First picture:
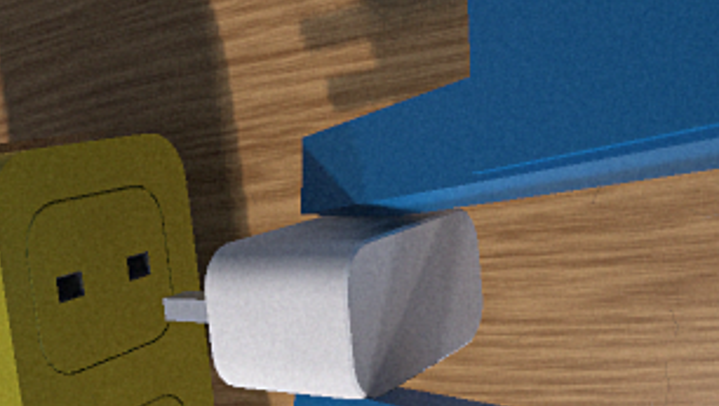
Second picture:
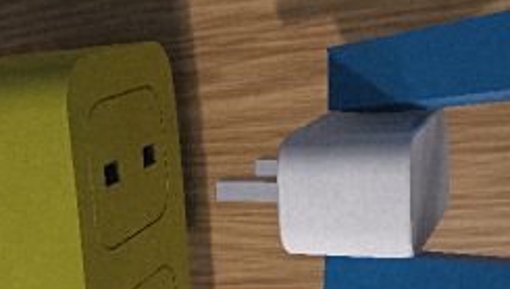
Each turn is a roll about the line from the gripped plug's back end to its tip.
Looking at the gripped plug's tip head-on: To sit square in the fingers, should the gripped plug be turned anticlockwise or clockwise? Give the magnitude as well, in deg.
anticlockwise, 14°

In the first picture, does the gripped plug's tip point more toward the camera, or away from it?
away

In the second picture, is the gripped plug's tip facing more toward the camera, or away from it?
away
